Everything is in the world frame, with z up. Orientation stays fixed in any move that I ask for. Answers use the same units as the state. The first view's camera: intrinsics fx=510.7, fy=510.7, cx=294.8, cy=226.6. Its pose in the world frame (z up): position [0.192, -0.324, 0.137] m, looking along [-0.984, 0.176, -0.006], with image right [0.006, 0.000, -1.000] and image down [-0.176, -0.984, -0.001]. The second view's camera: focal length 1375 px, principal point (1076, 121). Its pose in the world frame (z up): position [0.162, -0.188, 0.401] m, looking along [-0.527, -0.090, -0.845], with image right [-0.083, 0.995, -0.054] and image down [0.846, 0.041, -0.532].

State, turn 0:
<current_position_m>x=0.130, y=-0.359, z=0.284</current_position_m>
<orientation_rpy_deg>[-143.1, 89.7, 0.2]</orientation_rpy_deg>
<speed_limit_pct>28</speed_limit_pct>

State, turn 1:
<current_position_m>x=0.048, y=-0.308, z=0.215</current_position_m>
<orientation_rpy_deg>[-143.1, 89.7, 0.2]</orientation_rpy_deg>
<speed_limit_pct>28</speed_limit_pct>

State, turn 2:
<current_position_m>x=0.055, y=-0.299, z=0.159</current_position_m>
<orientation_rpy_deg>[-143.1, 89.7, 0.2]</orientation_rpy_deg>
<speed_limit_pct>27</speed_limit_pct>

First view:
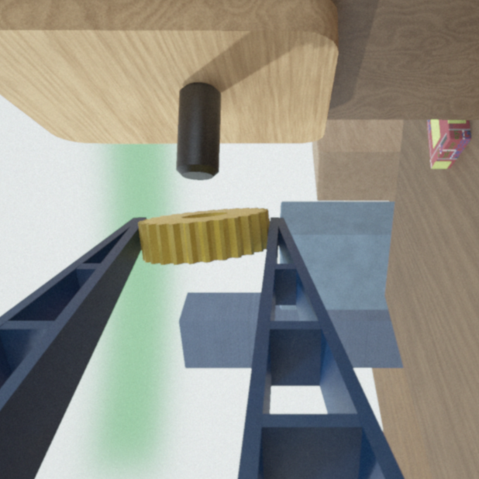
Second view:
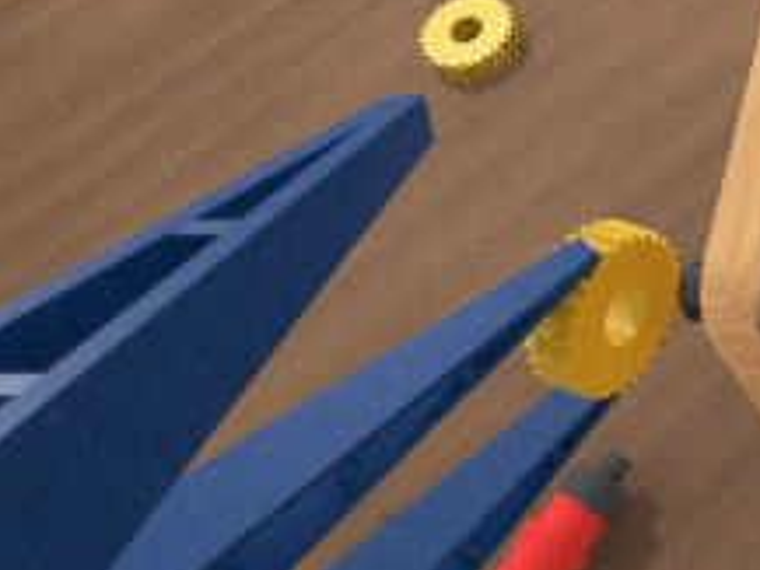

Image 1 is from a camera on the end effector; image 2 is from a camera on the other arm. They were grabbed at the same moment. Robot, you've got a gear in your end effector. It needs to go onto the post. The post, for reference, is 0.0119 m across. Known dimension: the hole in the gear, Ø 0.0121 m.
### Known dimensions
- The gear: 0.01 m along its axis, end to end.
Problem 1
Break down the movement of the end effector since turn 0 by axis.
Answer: x=-0.075, y=0.060, z=-0.125

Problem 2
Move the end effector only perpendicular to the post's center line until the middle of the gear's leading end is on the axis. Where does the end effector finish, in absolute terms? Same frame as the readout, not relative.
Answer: x=0.050, y=-0.299, z=0.162
